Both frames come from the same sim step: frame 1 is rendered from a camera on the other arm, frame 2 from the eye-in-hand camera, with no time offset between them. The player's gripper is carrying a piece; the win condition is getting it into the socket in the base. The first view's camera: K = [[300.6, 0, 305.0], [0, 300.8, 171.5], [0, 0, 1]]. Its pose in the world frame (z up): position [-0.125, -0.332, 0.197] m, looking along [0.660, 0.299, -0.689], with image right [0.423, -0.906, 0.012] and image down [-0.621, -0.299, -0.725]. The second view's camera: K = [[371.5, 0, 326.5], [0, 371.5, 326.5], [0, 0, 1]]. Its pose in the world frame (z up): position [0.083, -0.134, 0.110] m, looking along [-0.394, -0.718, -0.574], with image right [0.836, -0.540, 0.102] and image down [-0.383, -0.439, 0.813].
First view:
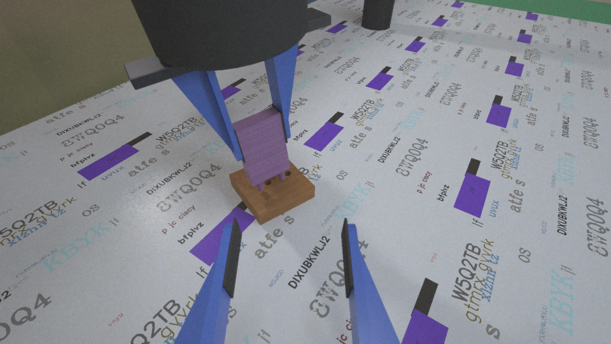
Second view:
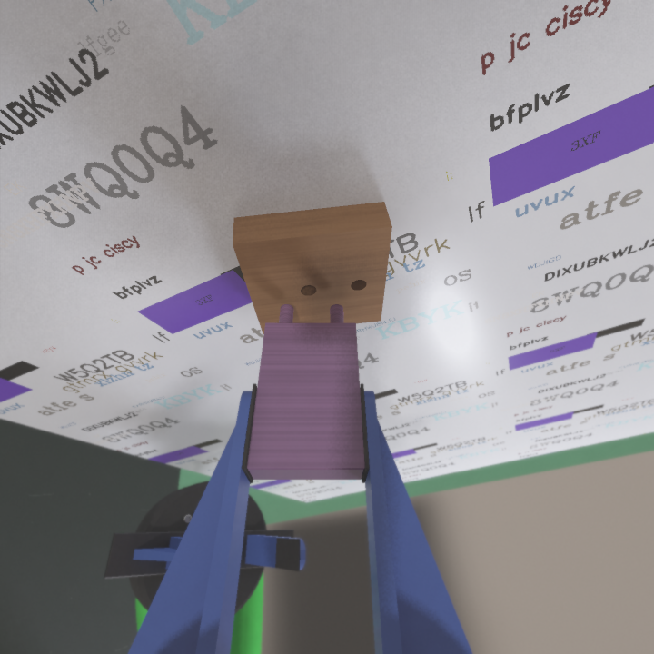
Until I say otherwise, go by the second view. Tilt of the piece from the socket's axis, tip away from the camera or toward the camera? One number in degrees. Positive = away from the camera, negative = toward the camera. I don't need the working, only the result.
+3
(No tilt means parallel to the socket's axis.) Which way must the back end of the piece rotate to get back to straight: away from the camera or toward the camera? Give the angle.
Away from the camera, 3°
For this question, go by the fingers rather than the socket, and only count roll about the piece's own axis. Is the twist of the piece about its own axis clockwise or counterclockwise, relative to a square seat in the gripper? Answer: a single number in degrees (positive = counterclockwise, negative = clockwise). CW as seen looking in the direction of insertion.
0
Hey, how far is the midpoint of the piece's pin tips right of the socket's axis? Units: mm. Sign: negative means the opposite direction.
-10
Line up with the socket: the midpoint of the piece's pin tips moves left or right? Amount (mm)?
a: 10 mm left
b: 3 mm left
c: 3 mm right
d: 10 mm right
d
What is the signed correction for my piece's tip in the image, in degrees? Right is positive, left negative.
-6°
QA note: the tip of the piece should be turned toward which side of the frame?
Left
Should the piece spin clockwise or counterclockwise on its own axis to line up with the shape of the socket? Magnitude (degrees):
3° counterclockwise
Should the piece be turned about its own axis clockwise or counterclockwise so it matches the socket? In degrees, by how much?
3° counterclockwise
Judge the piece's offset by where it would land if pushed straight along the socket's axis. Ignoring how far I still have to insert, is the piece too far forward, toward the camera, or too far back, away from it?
It's too far back.
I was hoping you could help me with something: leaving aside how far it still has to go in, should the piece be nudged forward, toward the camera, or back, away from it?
forward
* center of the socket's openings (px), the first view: (277, 177)
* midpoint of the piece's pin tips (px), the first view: (271, 183)
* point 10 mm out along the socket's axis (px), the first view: (277, 169)
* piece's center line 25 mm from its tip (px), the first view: (266, 161)
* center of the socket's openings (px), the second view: (333, 287)
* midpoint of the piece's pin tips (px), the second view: (311, 307)
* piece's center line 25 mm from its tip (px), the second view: (310, 360)
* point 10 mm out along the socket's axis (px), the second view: (336, 307)
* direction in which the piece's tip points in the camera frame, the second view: [0.00, -0.79, 0.61]
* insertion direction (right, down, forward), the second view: [-0.10, -0.81, 0.57]
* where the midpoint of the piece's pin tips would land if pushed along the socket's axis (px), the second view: (311, 300)
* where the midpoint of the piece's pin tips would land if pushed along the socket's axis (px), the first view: (272, 186)
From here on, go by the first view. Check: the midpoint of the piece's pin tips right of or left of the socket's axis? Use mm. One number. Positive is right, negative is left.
-5
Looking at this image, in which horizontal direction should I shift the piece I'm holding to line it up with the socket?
To the right.
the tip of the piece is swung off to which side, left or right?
right
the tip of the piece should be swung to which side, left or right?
left
